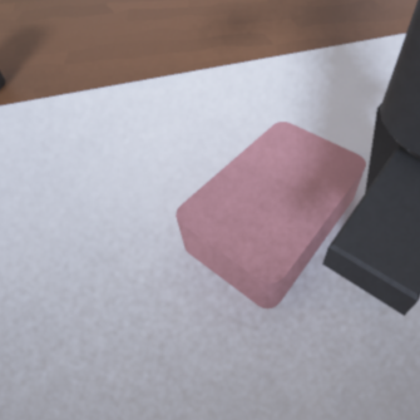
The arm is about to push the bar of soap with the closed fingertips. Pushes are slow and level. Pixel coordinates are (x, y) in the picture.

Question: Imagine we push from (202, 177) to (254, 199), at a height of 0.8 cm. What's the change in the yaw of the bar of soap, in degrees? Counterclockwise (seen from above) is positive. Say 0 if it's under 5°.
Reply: 0
